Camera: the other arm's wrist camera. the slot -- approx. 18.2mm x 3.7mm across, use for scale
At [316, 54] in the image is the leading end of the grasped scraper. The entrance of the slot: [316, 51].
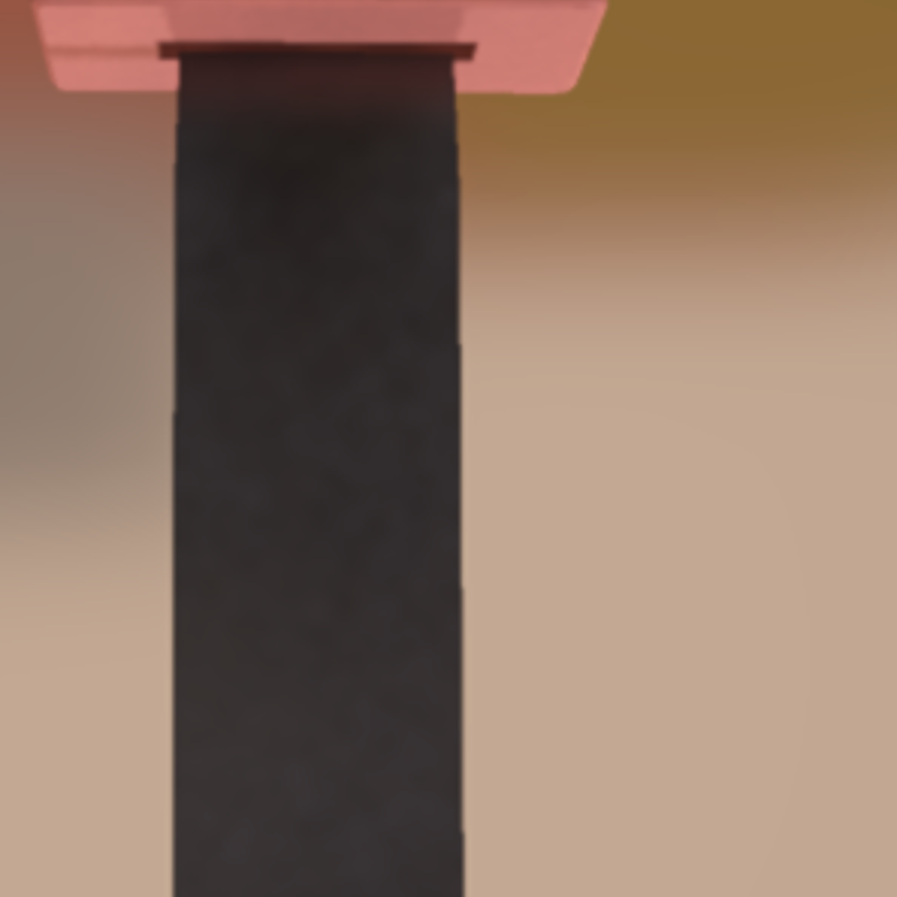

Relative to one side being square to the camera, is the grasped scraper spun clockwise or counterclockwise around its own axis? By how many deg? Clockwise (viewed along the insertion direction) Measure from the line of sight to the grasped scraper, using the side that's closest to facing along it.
1 deg clockwise
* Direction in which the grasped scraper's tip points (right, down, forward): [0.00, -1.00, 0.08]
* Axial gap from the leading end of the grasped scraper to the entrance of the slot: 0.1 mm
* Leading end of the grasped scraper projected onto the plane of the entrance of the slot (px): [316, 51]
